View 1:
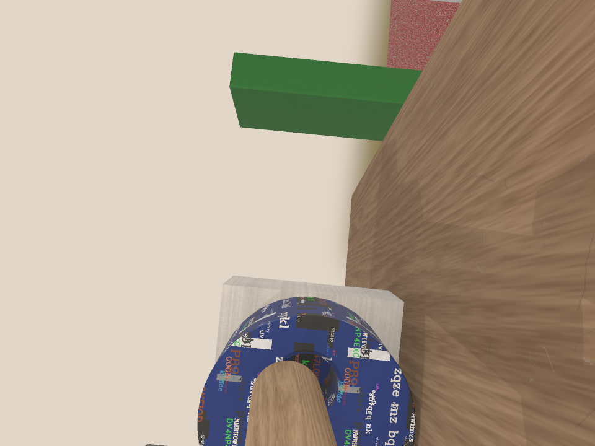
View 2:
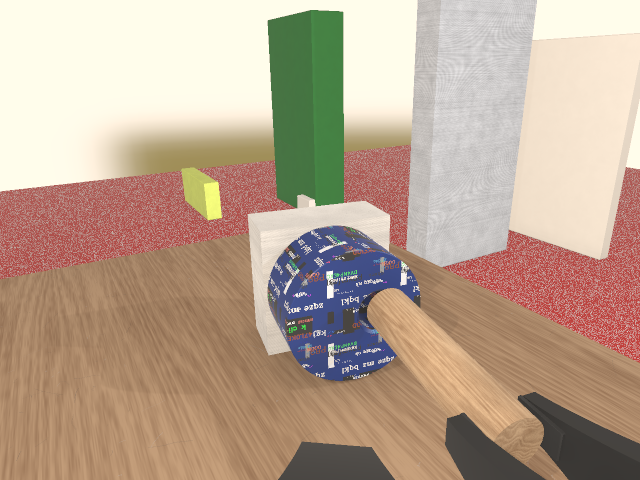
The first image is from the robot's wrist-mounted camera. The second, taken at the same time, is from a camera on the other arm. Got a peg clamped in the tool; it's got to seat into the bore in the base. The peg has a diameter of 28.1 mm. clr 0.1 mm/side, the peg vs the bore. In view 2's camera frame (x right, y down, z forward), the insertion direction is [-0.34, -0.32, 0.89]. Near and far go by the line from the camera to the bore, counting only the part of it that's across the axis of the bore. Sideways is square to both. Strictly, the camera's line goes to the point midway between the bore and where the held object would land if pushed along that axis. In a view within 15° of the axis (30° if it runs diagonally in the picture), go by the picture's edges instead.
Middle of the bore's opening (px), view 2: [379, 311]
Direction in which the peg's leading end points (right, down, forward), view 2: [-0.34, -0.36, 0.87]
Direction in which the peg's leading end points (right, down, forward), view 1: [-0.05, 0.00, 1.00]
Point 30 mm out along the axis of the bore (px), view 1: [307, 415]
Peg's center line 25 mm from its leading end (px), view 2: [406, 329]
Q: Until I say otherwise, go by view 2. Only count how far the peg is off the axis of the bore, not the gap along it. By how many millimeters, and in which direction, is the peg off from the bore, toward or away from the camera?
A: 6 mm toward the camera
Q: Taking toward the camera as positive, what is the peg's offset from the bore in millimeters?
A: 6 mm
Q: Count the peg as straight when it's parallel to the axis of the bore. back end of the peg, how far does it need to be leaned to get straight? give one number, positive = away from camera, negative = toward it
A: -2°
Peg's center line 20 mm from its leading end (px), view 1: [288, 415]
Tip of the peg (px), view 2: [387, 308]
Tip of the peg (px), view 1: [286, 395]
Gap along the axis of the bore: 11 mm
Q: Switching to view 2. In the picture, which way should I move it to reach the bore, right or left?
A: left
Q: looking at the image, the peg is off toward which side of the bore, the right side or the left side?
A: the right side
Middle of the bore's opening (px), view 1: [305, 387]
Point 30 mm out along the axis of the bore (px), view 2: [401, 334]
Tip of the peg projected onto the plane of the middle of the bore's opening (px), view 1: [287, 386]
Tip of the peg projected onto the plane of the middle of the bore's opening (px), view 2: [379, 300]
